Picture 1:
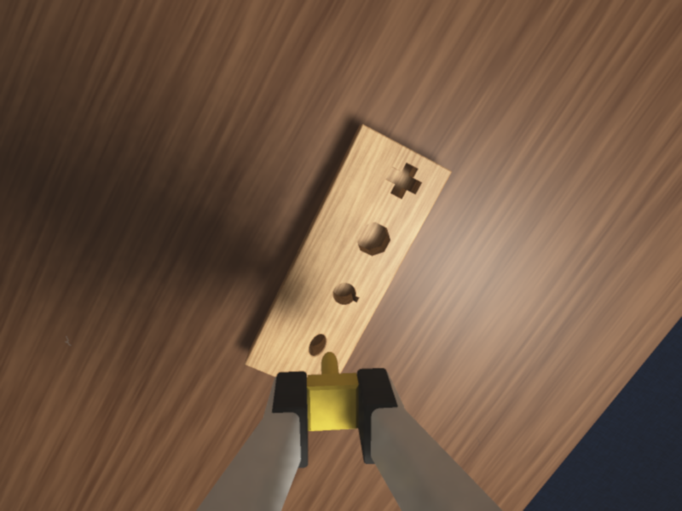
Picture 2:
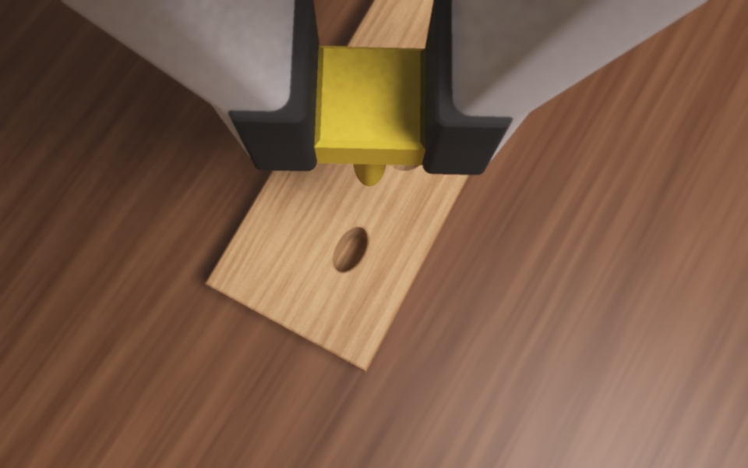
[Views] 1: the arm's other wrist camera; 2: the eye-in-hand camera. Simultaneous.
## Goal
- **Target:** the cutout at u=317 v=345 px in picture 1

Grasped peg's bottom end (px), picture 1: x=329, y=365
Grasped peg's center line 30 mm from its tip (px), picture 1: x=333, y=407
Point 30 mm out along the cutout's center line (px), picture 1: x=317, y=375
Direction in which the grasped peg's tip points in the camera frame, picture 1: [-0.07, -0.27, 0.96]
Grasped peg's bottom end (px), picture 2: x=369, y=156
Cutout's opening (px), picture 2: x=350, y=248
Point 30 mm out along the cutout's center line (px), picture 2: x=345, y=221
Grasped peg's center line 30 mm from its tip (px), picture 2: x=371, y=98
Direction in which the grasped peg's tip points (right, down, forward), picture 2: [-0.01, 0.22, 0.98]
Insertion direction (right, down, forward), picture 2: [0.01, 0.23, 0.97]
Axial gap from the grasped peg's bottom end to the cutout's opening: 41.7 mm
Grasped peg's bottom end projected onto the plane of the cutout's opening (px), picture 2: x=371, y=209
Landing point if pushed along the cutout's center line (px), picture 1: x=327, y=325
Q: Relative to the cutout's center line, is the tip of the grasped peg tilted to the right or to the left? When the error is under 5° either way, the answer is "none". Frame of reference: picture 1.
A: none
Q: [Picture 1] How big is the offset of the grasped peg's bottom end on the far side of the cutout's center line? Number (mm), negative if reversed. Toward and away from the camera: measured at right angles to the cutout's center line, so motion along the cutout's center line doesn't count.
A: -11.3
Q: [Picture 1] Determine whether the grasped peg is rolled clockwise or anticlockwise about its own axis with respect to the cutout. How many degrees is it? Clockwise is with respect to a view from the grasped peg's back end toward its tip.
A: Anticlockwise, 27°
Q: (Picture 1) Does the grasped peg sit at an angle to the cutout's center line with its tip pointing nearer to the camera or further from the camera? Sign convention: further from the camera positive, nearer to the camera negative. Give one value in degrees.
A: -1
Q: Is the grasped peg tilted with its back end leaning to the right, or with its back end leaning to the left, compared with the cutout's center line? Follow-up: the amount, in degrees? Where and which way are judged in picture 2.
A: Right, 1°
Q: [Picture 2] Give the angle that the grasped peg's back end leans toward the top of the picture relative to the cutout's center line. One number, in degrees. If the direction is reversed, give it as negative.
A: -1
